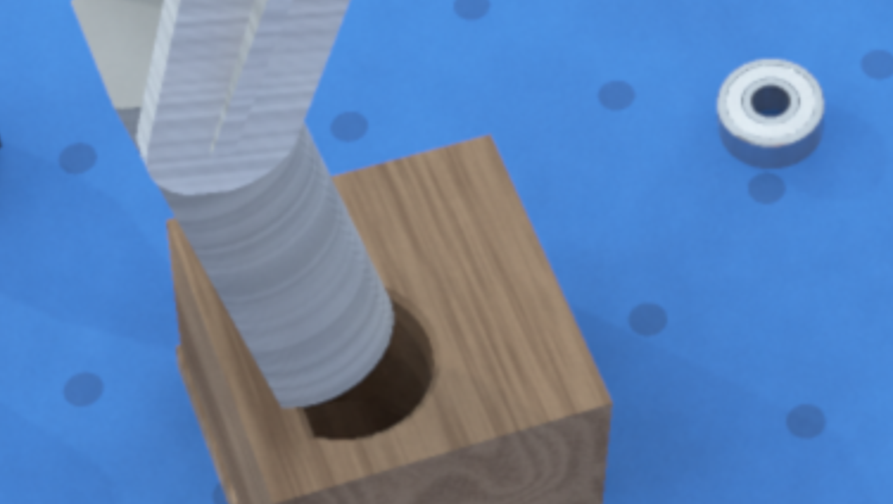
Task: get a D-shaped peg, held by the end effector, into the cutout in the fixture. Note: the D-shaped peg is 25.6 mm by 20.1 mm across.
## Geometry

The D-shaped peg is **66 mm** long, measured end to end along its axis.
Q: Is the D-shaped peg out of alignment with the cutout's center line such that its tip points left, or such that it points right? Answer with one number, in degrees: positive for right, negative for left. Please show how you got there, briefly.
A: Tip at (306, 333)
50 mm back along its center line: (188, 111)
If it were straight, that would be at (294, 118)
The difference has a component of 106.4 px left
At about 7.84 px/mm, that's 106.4 / 7.84 = 13.6 mm
Its rear end leans asin(13.6 / 50) = 16° that way, so its tip points right
Answer: 16
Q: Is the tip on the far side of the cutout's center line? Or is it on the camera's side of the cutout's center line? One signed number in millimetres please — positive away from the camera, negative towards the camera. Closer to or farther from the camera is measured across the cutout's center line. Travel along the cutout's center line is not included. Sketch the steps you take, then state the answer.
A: Tip at (306, 333), cutout at (342, 359)
Gap along the axis ≈ 9.3 mm
Pushed straight in, it lands at (308, 369)
Its miss has a component of 8.4 px towards the camera
Scale that way ≈ 5.71 px/mm
Offset = 8.4 / 5.71 = 1.5 mm
Answer: -1.5
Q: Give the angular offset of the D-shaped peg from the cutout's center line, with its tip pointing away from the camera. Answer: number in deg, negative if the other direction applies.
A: -4
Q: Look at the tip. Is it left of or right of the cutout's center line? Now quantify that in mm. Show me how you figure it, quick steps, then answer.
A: Tip at (306, 333), cutout at (342, 359)
Gap along the axis ≈ 9.3 mm
Pushed straight in, it lands at (308, 369)
Its miss has a component of 34.6 px left
Scale that way ≈ 6.94 px/mm
Offset = 34.6 / 6.94 = 5.0 mm
Answer: Left, 5.0 mm
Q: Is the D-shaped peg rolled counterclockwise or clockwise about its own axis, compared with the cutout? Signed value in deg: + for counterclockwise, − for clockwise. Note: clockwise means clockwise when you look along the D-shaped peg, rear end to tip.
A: 1
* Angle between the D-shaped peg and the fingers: 30 degrees
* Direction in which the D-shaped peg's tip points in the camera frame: [0.16, 0.58, 0.80]
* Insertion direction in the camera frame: [-0.12, 0.56, 0.82]
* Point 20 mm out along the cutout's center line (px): (339, 281)
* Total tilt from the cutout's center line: 16 degrees
